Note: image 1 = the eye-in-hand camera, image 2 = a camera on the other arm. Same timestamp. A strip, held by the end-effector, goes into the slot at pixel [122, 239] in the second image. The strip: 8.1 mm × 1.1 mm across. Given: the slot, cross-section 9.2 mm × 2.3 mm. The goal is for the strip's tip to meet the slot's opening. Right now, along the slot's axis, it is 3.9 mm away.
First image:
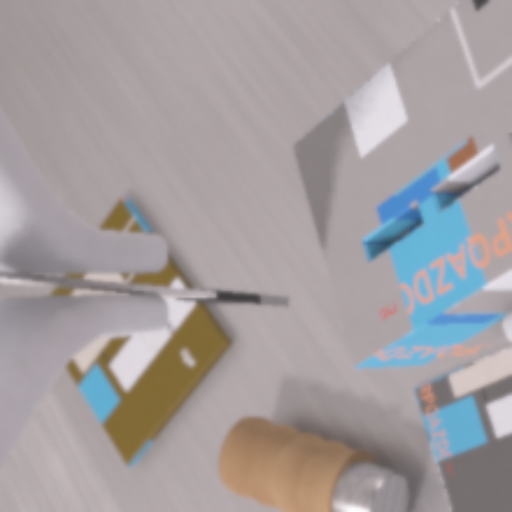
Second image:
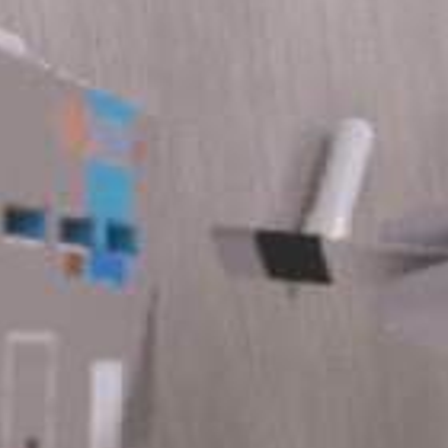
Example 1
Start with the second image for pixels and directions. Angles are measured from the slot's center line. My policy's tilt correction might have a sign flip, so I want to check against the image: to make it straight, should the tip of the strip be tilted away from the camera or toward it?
The tip should be tilted toward the camera.
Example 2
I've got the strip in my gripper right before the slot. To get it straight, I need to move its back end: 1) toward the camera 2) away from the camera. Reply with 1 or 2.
2
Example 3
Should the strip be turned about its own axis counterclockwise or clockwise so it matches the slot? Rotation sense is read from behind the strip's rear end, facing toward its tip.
counterclockwise
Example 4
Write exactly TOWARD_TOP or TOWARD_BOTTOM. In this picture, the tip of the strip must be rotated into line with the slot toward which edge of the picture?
TOWARD_BOTTOM
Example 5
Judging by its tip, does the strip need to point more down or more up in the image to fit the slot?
down
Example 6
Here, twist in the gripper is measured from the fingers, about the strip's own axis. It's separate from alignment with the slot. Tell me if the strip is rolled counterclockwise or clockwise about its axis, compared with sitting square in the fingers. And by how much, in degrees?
0.0°
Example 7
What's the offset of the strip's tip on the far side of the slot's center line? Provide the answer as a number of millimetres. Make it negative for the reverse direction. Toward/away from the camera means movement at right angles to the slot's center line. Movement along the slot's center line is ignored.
+19
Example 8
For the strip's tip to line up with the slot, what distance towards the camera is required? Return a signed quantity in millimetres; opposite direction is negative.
+19
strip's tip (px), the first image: (267, 301)
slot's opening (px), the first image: (392, 232)
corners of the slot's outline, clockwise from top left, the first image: (363, 241), (415, 203), (421, 222), (369, 259)
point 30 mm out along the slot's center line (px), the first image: (153, 222)
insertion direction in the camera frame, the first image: [0.78, 0.00, 0.63]
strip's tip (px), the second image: (219, 250)
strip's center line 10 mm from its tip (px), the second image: (327, 260)
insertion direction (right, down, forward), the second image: [-0.98, -0.02, 0.20]
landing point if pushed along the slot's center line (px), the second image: (177, 249)
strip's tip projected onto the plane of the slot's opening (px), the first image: (294, 301)
